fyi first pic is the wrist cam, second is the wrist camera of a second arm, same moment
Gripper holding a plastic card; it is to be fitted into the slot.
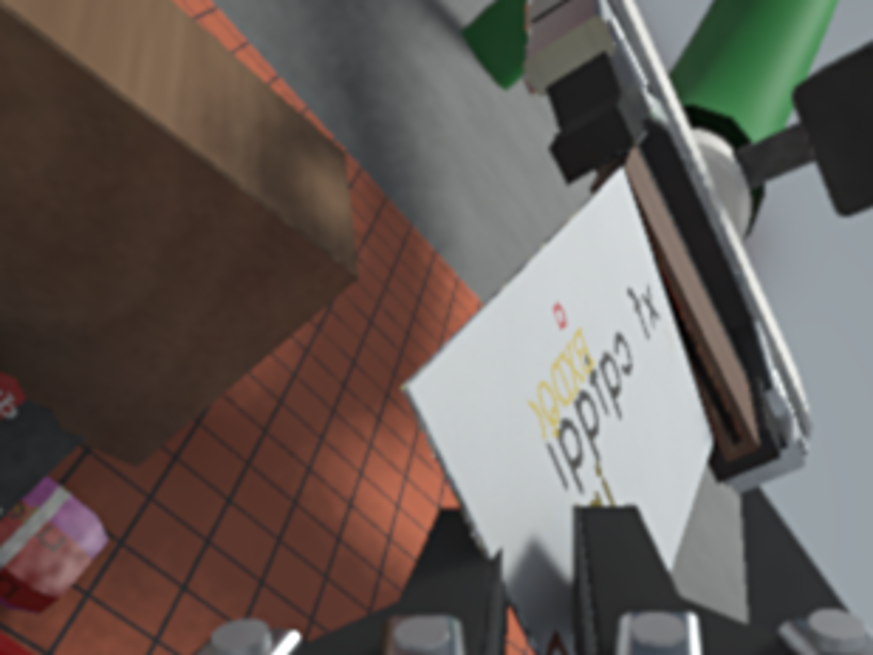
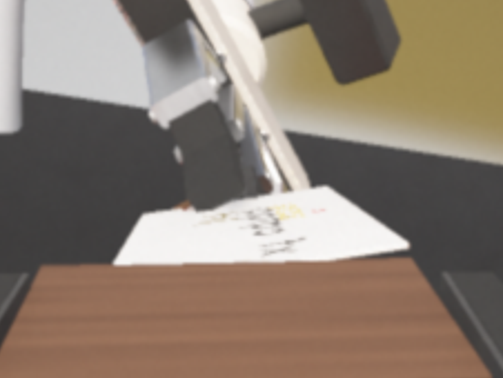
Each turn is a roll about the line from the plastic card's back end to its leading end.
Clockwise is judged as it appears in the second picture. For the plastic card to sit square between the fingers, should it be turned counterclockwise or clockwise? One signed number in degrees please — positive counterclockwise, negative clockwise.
22

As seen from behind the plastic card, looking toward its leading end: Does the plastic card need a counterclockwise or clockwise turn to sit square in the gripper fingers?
Clockwise

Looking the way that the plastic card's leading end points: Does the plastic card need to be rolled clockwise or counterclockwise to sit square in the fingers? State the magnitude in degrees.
22° clockwise

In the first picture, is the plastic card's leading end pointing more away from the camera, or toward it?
Away
